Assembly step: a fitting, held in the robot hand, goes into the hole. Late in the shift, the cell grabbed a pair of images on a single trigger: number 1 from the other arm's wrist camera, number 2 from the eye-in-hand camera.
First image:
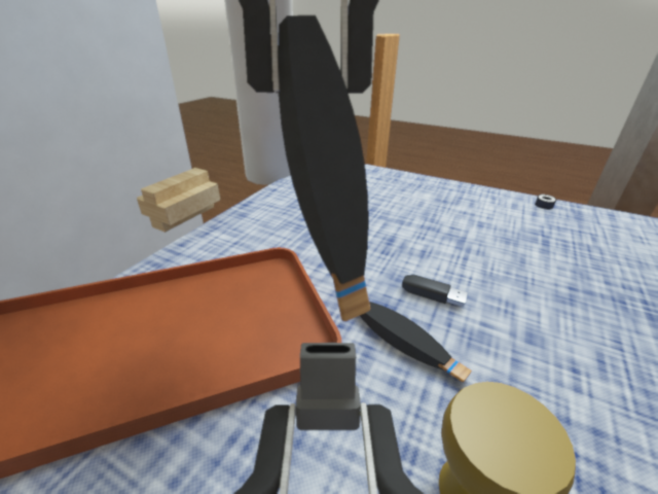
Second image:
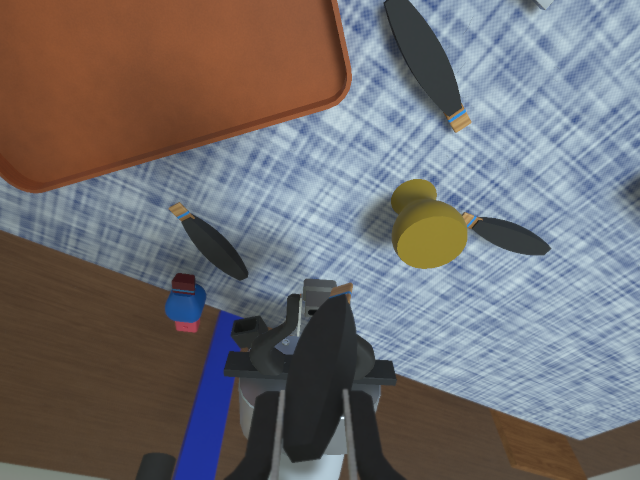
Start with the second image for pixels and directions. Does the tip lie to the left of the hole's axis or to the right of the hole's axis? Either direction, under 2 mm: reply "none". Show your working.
Tip at [342, 287], hole at [320, 313]
Gap along the axis ≈ 0.9 mm
Pushed straight in, it lands at [342, 285]
Its miss has a component of 24.0 px right
Scale that way ≈ 2.16 px/mm
Offset = 24.0 / 2.16 = 11.1 mm
=> right
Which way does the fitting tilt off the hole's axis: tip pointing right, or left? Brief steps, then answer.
Tip at [342, 287]
50 mm back along its center line: [323, 364]
If it were straight, that would be at [354, 374]
The difference has a component of 29.9 px left
At about 3.16 px/mm, that's 29.9 / 3.16 = 9.5 mm
Its rear end leans asin(9.5 / 50) = 11° that way, so its tip points right
=> right
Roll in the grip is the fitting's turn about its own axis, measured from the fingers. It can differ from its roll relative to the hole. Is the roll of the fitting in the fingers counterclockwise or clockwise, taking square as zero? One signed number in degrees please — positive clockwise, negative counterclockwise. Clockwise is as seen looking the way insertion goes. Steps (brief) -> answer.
Across its tip, its midline runs from [332, 290] to [352, 284]
Square in the fingers, that would run from [331, 286] to [353, 288]
So it's rolled about 25° counterclockwise
=> -25
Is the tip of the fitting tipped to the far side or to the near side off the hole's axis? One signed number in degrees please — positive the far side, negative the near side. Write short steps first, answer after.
If it were straight, the fitting would be seen about 34° from end-on
It's seen about 30° from end-on
Its rear end leans 34 - 30 = 4° to the near side, so its tip points to the far side
=> 4
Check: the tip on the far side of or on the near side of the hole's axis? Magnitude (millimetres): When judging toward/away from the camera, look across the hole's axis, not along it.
14.3 mm to the near side
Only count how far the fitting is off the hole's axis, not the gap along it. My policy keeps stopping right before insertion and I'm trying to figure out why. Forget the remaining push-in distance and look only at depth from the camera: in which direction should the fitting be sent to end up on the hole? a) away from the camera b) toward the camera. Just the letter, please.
a
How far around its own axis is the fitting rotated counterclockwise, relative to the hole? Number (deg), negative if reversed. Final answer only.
30
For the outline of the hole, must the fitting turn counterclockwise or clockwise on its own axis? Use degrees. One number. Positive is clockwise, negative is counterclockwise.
30
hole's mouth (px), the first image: [327, 349]
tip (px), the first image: [356, 314]
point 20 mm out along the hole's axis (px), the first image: [327, 278]
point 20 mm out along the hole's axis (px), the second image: [320, 342]
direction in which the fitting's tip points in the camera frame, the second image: [0.18, -0.36, 0.92]
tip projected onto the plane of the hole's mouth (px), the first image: [356, 317]
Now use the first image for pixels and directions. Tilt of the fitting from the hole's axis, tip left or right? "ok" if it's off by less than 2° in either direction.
right
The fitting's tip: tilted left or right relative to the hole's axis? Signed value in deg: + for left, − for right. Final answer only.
-12
